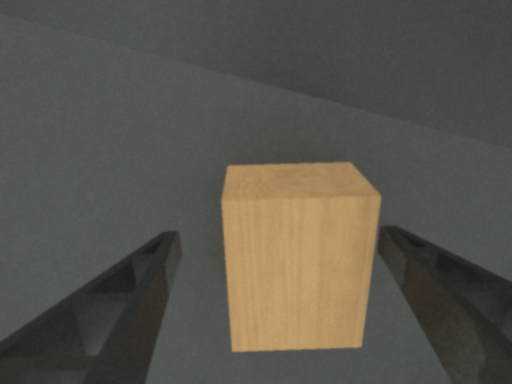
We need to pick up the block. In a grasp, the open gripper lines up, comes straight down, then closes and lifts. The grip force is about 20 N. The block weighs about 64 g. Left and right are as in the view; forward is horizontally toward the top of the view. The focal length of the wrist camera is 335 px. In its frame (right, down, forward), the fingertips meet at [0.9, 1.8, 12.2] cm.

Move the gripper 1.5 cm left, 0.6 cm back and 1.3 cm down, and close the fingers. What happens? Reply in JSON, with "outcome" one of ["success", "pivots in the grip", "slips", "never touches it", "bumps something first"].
{"outcome": "bumps something first"}

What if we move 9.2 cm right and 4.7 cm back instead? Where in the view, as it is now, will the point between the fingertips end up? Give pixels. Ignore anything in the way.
[494, 334]

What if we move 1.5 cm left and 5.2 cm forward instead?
[235, 93]
